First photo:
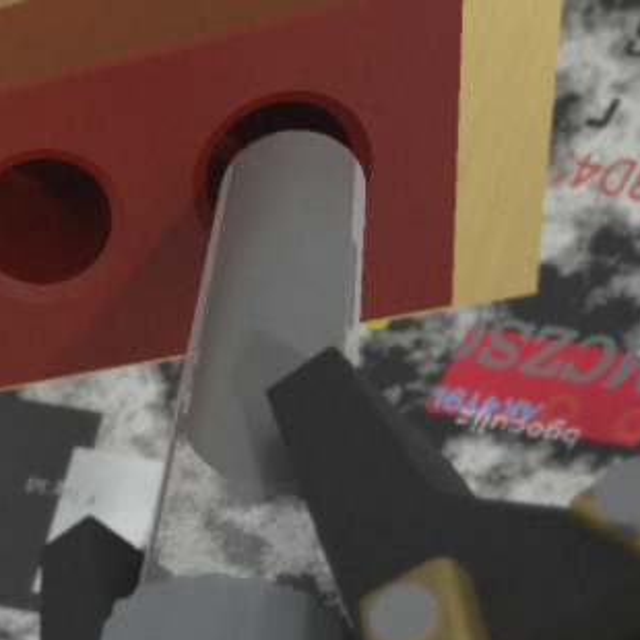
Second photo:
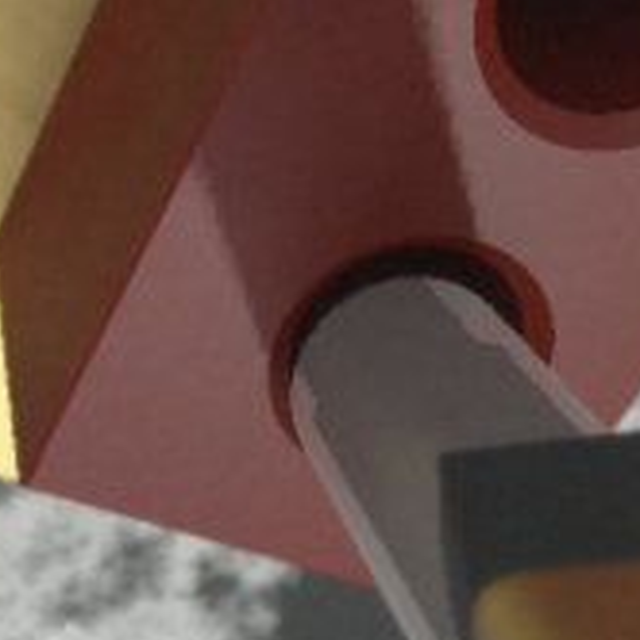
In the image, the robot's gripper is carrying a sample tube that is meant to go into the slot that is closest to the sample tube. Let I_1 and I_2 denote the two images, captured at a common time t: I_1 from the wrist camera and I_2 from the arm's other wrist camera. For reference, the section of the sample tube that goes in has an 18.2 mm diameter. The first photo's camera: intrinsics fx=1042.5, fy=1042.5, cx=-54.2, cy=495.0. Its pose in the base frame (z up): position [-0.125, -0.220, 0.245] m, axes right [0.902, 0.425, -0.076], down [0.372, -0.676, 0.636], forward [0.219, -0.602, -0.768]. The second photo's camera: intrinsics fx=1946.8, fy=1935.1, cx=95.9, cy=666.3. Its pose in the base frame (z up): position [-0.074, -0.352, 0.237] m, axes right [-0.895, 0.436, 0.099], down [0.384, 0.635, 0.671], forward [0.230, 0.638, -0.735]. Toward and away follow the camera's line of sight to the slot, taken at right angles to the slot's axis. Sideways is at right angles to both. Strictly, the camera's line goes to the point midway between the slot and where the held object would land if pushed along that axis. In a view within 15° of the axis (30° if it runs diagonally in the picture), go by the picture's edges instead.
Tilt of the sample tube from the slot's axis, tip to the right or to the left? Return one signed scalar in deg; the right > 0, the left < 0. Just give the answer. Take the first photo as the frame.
15
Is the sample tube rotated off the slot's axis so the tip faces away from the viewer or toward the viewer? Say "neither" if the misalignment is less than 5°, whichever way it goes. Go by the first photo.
neither
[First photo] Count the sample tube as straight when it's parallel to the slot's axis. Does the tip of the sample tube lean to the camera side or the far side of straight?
It leans to the camera side, by 2°.
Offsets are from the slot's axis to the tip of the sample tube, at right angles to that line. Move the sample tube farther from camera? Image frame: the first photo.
No
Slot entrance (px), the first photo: [280, 178]
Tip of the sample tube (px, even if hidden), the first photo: [291, 190]
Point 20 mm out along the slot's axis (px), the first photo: [309, 246]
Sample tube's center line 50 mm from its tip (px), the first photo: [257, 457]
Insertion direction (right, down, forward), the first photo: [0.08, -0.64, 0.77]
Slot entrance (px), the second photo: [411, 363]
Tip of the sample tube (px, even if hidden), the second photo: [401, 385]
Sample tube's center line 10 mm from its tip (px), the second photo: [433, 428]
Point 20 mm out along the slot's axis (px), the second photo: [471, 515]
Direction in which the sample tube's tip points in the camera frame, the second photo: [-0.10, -0.46, 0.89]
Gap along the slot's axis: 2.3 mm
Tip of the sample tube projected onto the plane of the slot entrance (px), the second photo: [395, 369]
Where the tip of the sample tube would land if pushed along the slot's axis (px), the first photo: [288, 183]
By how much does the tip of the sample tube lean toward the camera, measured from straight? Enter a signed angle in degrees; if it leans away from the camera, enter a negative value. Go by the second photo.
-14°
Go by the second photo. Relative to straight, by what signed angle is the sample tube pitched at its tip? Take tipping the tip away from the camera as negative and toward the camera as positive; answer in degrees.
-14°
